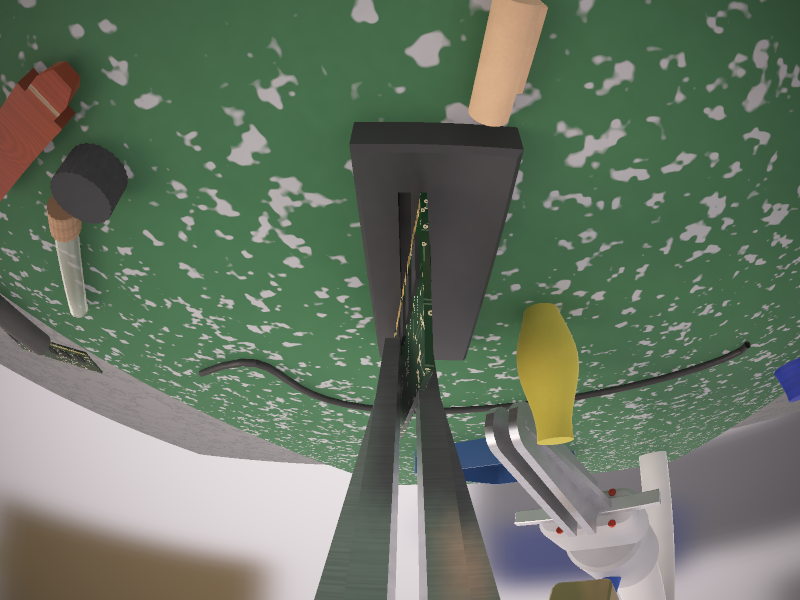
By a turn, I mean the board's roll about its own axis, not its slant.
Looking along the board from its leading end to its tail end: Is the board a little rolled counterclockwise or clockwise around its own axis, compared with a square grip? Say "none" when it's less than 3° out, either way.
counterclockwise
